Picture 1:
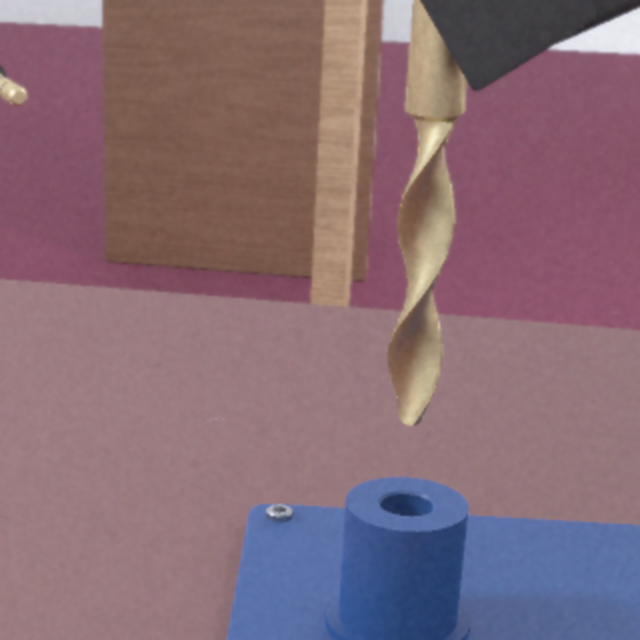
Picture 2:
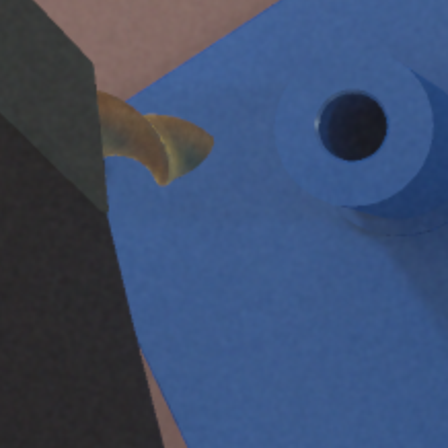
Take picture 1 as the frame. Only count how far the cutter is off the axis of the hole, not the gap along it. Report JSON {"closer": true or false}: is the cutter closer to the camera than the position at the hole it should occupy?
{"closer": true}
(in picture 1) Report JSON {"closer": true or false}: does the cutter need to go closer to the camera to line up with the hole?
{"closer": false}
